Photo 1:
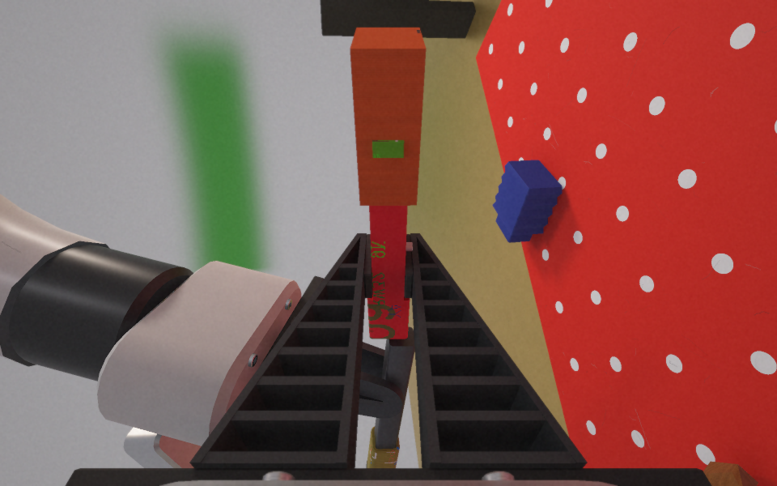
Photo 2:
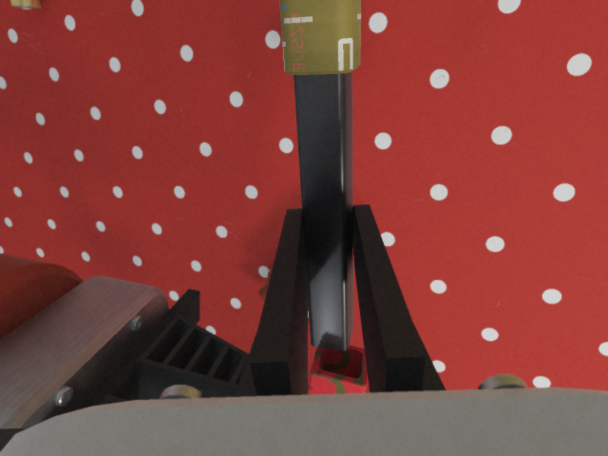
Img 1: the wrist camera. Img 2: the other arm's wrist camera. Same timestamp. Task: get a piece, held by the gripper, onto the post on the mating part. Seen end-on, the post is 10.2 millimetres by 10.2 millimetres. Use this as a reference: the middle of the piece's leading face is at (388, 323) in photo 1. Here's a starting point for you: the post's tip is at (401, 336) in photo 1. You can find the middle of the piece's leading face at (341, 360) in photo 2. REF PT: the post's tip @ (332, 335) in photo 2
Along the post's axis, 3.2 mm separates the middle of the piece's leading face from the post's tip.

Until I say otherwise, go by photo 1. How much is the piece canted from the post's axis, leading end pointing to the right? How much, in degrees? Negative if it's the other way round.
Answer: +4
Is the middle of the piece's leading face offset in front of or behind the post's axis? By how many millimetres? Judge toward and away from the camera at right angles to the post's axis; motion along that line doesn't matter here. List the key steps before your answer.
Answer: Photo 1: leading end at (388, 323), post at (401, 336)
Photo 2: leading end at (341, 360), post at (332, 335)
Let g be the gap along the axis, d the offset away from photo 1's camera, and s the offset to the right in photo 1
s ≈ -5.7 mm
In photo 1 it looks 3.9 mm out along the axis: 0.71 g + 0.7 d + 0.02 s = 3.9
In photo 2 it looks 2.2 mm across the axis (right is positive): 1.0 d + 0.03 s = 2.2
Solving: g = 3.3 mm, d = 2.4 mm
=> 2.4 mm behind
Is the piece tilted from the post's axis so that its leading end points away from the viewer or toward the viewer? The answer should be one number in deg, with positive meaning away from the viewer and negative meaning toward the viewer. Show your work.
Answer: If it were straight, the piece would be seen about 47° from end-on
It's seen about 37° from end-on
Its tail end leans 47 - 37 = 10° toward the viewer, so its leading end points away from the viewer
=> +10
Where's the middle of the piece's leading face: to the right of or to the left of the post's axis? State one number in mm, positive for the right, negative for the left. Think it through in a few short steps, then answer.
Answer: Leading end at (388, 323), post at (401, 336)
Gap along the axis ≈ 3.2 mm
Pushed straight on, it lands at (387, 329)
Its miss has a component of 14.7 px to the left
Scale that way ≈ 2.56 px/mm
Offset = 14.7 / 2.56 = 5.7 mm
=> -5.7
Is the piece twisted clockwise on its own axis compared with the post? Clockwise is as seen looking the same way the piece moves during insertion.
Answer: yes
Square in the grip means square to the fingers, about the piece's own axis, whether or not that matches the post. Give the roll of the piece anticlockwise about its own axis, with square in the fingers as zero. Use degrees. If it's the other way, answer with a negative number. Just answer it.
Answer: 0
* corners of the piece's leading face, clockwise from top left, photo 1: (370, 308), (406, 308), (407, 339), (369, 339)
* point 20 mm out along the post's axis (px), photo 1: (408, 296)
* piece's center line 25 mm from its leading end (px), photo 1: (388, 279)
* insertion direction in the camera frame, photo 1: [-0.10, 0.85, 0.51]
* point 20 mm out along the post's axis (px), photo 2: (334, 388)
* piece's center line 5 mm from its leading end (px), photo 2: (338, 374)
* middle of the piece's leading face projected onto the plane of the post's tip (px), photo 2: (341, 350)
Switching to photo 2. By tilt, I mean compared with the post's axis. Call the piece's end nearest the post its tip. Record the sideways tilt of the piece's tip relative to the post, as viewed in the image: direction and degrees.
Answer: Right, 11°
